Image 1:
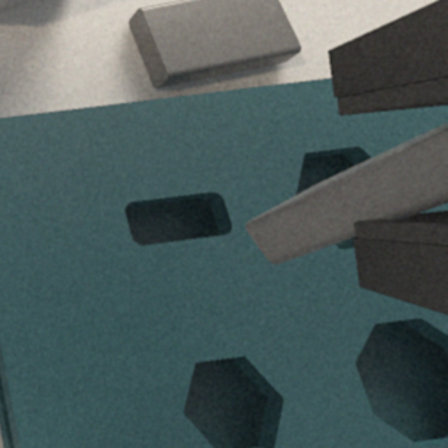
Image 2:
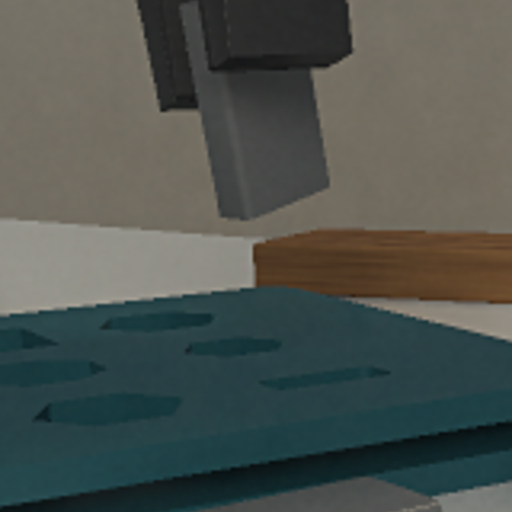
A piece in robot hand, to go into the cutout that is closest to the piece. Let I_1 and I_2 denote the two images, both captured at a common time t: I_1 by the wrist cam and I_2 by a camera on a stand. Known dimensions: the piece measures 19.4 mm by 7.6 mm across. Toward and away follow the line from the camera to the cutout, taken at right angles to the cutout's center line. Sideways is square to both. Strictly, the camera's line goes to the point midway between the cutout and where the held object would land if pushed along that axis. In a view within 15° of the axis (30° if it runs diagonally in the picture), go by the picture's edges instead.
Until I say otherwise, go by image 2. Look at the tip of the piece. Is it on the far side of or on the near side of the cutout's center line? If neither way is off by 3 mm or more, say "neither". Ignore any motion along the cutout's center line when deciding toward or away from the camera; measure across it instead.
Far side

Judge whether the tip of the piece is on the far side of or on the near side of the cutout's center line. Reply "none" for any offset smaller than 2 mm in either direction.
Far side

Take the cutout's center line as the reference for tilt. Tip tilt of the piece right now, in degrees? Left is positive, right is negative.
-7°

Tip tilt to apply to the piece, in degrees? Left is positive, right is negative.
+7°

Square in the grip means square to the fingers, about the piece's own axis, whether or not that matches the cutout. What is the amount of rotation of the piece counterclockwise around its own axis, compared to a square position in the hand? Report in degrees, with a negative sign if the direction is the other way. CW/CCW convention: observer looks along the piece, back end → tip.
17

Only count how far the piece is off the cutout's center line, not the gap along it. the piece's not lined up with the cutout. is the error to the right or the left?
to the left

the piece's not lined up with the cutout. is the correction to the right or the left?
to the right

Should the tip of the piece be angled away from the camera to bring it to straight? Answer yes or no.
no

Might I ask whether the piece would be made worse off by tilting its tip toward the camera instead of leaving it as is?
No

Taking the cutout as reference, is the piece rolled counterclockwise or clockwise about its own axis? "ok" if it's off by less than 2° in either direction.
Counterclockwise

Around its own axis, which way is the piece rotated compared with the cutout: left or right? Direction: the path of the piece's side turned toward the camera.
Right
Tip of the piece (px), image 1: (299, 222)
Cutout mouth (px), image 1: (178, 218)
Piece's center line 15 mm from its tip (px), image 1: (384, 186)
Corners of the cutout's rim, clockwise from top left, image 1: (122, 203), (221, 190), (235, 233), (134, 246)
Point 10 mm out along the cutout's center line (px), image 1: (204, 206)
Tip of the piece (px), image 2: (276, 201)
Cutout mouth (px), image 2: (325, 377)
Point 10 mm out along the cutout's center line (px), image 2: (322, 316)
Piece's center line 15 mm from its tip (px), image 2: (259, 109)
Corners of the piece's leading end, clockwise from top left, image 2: (216, 217), (300, 182), (334, 185), (249, 221)
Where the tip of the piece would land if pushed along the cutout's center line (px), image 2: (285, 373)
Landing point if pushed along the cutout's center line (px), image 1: (205, 253)

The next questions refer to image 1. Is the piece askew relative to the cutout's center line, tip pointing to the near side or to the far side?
Near side
